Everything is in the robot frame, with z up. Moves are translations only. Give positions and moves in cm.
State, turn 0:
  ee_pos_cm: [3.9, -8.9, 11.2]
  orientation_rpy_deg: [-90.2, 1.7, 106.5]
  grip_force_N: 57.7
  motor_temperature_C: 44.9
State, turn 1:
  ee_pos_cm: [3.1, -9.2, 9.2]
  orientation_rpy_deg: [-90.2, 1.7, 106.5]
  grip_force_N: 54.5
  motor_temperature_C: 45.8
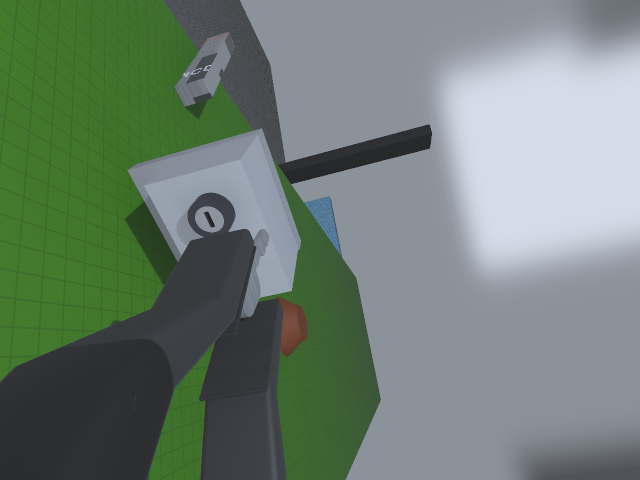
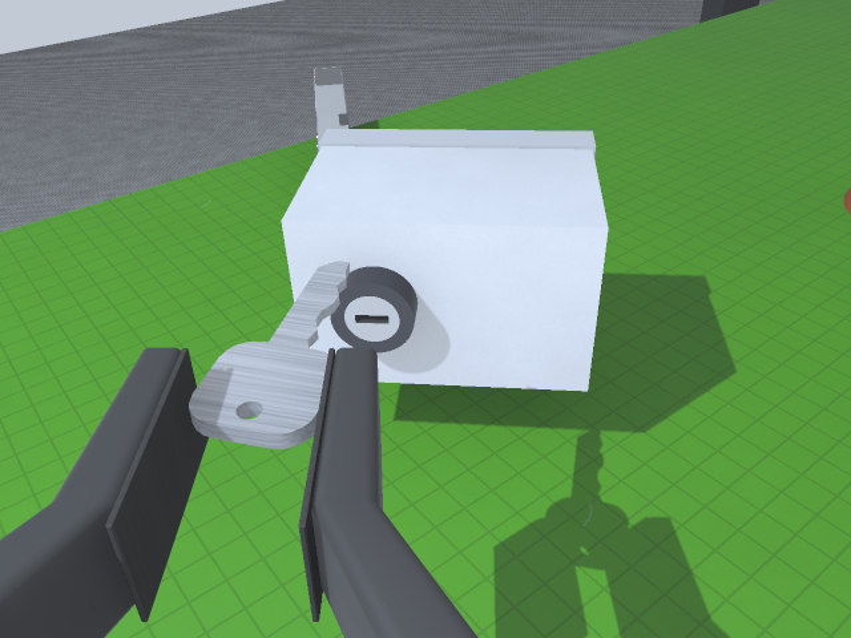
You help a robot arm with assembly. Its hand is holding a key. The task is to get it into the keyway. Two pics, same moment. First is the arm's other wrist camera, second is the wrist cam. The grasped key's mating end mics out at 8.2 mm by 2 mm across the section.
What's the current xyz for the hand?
[3.1, -9.2, 9.2]
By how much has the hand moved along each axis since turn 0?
[-0.8, -0.3, -2.0]
